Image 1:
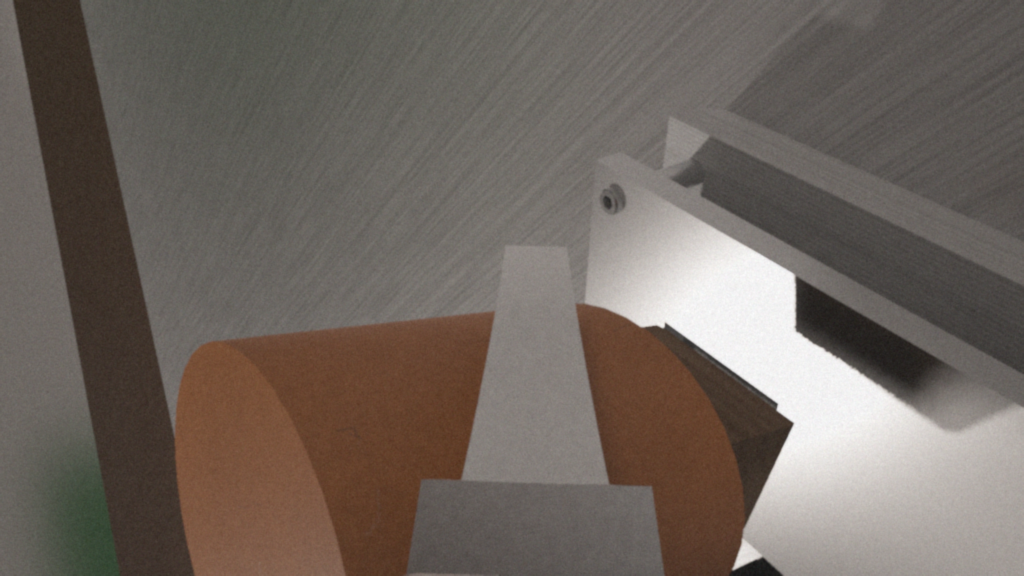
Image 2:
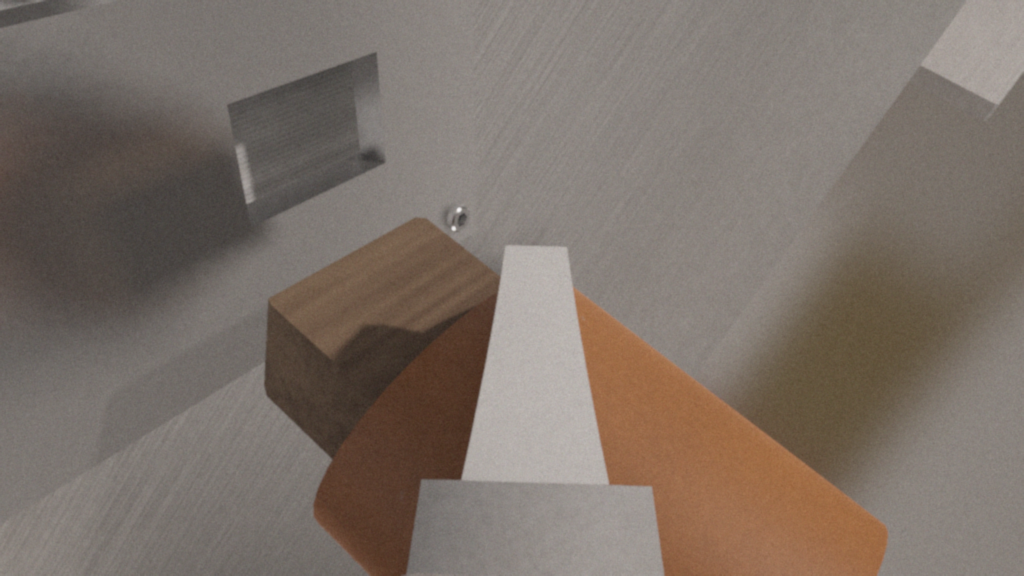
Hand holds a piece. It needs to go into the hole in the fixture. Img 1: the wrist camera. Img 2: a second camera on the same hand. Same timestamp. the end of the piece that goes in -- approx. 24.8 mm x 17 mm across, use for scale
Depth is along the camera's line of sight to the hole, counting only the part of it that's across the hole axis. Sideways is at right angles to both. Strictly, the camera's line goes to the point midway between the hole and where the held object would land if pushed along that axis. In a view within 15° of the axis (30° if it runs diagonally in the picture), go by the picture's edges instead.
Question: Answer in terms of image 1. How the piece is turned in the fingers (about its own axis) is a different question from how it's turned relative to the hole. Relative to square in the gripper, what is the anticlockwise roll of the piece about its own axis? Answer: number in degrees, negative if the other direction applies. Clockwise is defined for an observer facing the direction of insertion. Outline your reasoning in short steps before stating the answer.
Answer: Across its tip, its midline runs from (647, 374) to (770, 473)
Square in the fingers, that would run from (647, 374) to (770, 472)
So it's rolled about 0°
Answer: 0
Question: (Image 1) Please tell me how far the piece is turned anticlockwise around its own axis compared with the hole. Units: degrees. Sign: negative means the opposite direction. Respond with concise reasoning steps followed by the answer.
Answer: Across its tip, its midline runs from (647, 374) to (770, 473)
Matched to the hole, that would run from (647, 374) to (770, 473)
So it's rolled about 0°
Answer: 0
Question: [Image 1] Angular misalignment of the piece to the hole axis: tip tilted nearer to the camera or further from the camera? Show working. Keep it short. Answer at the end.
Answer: If it were straight, the piece would be seen about 54° from end-on
It's seen about 40° from end-on
Its rear end leans 54 - 40 = 14° nearer to the camera, so its tip points further from the camera
Answer: Further
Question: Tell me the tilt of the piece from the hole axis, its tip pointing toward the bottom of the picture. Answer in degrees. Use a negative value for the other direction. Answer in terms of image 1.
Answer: +9
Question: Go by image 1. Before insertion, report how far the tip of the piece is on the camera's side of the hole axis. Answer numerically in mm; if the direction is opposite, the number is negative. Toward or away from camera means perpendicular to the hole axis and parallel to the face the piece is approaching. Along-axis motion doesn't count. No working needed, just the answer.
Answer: +17.9
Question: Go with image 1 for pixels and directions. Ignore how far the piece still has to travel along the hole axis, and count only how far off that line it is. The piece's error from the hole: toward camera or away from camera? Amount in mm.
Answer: Toward camera, 17.9 mm.
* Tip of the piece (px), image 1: (704, 420)
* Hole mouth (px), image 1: (710, 399)
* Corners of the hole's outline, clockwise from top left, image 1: (664, 320), (779, 403), (758, 481), (653, 395)
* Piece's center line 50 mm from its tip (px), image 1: (395, 502)
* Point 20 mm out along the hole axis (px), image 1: (620, 447)
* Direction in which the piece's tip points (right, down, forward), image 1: [0.78, -0.07, 0.62]
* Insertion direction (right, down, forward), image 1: [0.82, -0.32, 0.47]
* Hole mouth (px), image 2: (315, 137)
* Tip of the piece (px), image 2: (341, 299)
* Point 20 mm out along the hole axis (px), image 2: (421, 179)
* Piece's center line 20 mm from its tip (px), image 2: (454, 397)
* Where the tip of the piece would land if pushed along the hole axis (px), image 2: (260, 255)
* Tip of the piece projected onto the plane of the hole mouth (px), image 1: (782, 377)
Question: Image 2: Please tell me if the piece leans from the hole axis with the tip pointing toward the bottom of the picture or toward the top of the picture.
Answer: Up
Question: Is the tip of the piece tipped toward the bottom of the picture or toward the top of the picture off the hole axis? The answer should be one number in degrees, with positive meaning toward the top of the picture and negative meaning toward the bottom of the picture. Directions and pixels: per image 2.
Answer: +13
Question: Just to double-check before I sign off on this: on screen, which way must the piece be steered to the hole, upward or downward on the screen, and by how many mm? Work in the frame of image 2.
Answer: Upward, 18.0 mm
